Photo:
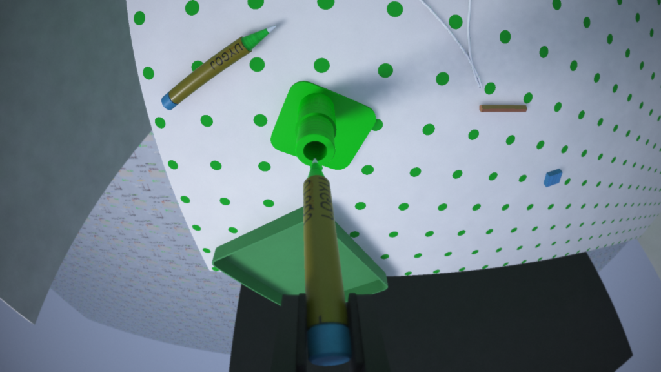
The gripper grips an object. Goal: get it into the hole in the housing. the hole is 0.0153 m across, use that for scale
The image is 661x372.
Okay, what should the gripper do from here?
Tilt the object's tail end 3 degrees left and 3 degrees away from the camera, pivoting on its leading end. Then push it straight in.
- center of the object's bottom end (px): (314, 159)
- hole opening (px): (315, 151)
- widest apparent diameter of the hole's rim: 24 px
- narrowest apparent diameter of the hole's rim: 20 px
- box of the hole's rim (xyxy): [303, 141, 327, 161]
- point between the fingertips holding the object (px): (326, 305)
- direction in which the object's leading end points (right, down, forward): [-0.08, -0.62, 0.78]
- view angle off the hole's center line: 34 degrees
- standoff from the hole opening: 9.2 mm
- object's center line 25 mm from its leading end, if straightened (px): (314, 187)
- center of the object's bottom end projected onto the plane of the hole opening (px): (315, 150)
